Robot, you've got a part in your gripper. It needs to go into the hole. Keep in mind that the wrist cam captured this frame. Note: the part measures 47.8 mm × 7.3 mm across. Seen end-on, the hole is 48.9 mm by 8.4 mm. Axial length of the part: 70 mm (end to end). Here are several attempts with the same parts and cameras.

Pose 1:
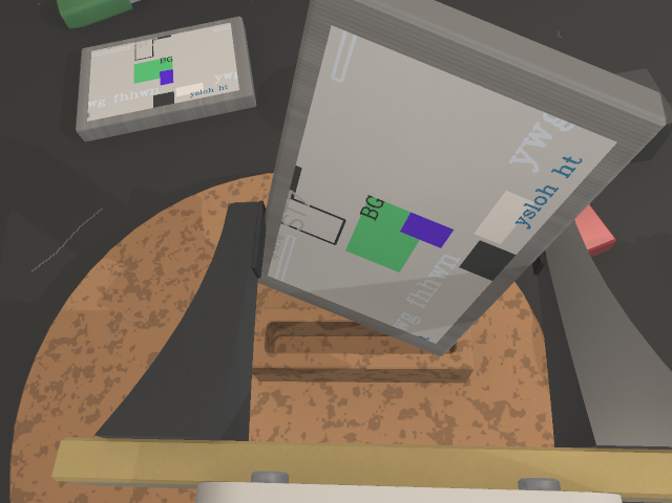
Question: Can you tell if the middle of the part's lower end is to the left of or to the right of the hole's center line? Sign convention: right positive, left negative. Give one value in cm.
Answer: -0.07
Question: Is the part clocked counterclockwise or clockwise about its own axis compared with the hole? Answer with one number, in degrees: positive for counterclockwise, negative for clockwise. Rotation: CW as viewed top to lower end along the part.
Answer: -16
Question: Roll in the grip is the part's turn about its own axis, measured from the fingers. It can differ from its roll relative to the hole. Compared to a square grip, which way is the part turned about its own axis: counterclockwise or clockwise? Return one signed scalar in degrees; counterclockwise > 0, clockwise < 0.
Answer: -15
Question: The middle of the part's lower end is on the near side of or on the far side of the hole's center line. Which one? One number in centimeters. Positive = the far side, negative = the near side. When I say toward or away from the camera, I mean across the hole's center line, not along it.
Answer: 0.24
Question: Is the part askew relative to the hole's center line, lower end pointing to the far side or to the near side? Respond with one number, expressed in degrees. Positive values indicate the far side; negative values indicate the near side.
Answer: -6
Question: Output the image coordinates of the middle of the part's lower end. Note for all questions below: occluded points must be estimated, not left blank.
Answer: (350, 307)
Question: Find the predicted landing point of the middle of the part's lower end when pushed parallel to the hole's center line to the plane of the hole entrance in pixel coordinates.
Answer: (354, 328)
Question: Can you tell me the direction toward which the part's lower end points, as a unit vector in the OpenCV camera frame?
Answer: [-0.24, 0.58, 0.78]
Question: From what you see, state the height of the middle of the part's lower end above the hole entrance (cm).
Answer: 1.46 cm

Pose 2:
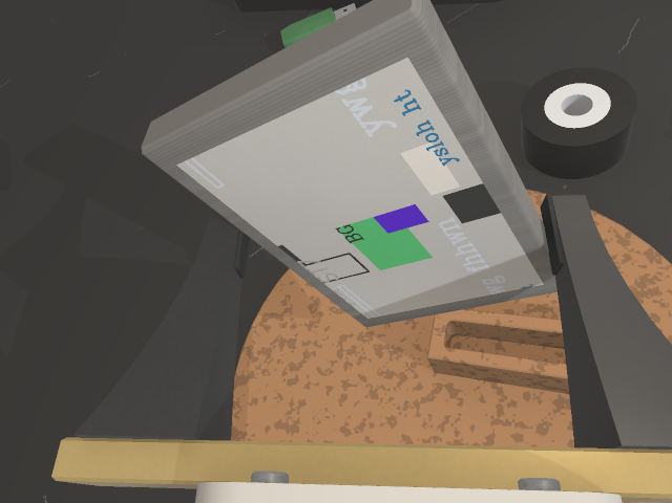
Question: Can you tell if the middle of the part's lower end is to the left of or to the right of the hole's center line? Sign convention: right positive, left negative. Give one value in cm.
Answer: -1.71
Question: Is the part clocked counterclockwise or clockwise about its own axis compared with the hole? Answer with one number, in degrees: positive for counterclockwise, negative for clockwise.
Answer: 11
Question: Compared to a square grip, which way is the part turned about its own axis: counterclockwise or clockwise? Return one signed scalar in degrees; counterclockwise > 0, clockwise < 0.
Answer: -3
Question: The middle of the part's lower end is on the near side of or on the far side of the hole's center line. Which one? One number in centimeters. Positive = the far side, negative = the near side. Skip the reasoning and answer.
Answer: 0.00
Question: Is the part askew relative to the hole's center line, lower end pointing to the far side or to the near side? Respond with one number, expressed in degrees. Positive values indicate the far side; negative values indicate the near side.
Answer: -4
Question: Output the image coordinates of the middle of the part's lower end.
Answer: (455, 298)
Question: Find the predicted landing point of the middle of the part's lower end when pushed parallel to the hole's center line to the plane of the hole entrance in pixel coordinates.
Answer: (470, 348)
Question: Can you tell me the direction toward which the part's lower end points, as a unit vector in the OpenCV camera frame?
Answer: [0.54, 0.49, 0.68]
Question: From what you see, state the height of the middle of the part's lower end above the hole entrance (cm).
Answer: 3.43 cm

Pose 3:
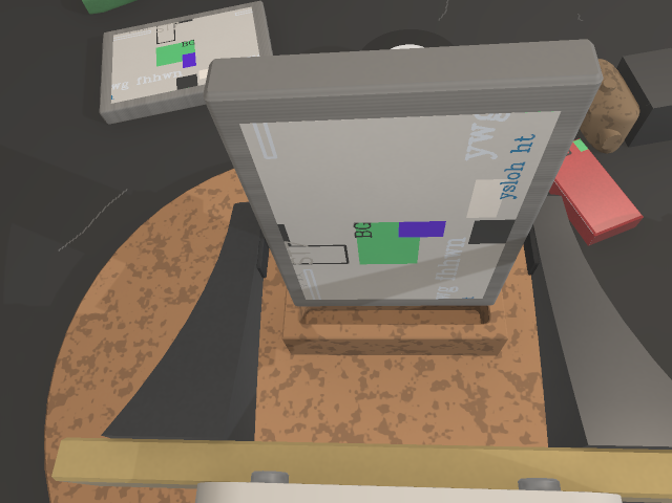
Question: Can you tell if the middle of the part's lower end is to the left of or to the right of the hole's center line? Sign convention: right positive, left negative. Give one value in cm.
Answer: 0.00
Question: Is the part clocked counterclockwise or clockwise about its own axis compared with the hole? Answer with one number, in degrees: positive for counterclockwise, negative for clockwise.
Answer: 0
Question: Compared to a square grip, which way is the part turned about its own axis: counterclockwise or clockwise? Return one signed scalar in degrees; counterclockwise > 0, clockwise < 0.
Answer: 0
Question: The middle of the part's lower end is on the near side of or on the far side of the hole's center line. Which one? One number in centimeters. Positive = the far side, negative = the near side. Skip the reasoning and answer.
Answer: 0.00
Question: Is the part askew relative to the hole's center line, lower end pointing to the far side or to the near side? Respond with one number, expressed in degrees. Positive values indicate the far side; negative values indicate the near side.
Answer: 0
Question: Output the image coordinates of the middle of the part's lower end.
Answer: (392, 292)
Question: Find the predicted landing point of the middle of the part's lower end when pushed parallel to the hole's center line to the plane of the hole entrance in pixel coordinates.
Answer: (392, 308)
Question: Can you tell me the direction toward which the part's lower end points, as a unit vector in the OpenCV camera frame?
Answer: [0.09, 0.46, 0.88]
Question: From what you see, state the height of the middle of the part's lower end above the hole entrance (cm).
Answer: 1.00 cm

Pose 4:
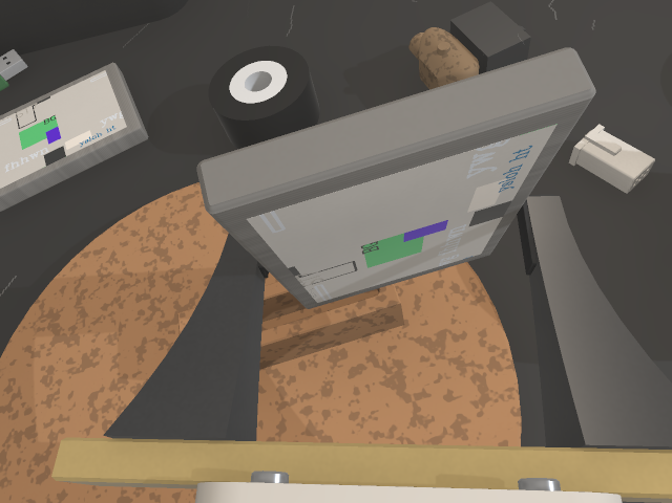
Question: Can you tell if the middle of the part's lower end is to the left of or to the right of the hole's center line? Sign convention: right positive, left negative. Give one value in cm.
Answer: 2.93
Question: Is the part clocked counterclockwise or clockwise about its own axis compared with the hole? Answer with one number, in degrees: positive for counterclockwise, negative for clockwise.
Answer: -1
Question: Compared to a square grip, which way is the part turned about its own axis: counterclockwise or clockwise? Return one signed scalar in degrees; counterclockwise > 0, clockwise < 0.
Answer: 16
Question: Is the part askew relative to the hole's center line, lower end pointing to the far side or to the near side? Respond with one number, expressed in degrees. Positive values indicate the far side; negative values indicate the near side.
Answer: 14
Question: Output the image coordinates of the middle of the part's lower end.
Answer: (394, 269)
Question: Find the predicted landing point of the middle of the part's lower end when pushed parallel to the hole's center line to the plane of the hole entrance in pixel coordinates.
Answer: (395, 274)
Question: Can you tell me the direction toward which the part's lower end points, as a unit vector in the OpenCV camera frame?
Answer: [0.11, 0.27, 0.96]
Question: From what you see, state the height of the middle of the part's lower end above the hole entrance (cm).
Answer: 0.30 cm

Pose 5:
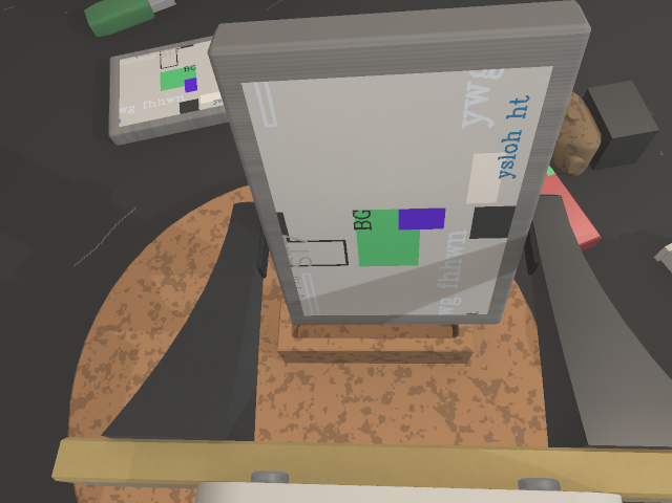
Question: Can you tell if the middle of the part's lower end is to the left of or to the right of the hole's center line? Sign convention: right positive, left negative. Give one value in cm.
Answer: 0.54
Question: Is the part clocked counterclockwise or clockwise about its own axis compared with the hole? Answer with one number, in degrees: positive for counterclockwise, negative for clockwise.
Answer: 0
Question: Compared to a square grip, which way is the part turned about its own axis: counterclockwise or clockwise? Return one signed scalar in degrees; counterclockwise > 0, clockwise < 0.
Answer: 0
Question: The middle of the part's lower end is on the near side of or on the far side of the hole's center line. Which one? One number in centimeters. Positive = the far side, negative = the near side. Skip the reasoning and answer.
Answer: -0.75
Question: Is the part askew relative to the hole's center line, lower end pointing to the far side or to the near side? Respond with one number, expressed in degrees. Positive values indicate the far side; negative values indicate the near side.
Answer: -12
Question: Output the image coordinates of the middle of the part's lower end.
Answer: (393, 312)
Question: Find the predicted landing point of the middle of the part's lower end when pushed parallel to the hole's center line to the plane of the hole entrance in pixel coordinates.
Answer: (392, 348)
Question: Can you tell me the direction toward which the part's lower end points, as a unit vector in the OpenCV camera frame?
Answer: [0.09, 0.62, 0.78]
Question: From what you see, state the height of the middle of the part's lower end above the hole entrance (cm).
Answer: 3.06 cm

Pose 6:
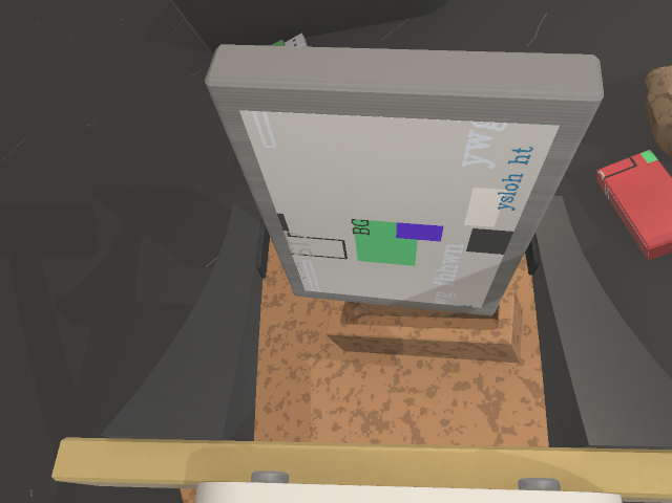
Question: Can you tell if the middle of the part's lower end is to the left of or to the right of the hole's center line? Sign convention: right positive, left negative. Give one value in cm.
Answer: 0.36
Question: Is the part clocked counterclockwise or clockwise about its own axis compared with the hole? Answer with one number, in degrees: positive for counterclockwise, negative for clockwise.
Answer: 4
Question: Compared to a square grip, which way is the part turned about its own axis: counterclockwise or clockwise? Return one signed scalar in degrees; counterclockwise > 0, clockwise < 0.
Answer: -7
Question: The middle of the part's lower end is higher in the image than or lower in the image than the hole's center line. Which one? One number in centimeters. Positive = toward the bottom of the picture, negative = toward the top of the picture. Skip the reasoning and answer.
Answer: 0.95
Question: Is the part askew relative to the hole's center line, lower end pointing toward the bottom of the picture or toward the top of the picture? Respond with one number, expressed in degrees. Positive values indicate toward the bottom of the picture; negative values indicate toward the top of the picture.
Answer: -6
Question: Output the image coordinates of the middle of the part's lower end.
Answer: (392, 292)
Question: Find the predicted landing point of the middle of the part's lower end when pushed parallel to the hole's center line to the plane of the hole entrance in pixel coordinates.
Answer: (428, 339)
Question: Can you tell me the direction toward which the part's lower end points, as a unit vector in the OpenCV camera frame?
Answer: [0.09, 0.46, 0.88]
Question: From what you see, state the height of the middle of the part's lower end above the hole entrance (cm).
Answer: 3.01 cm
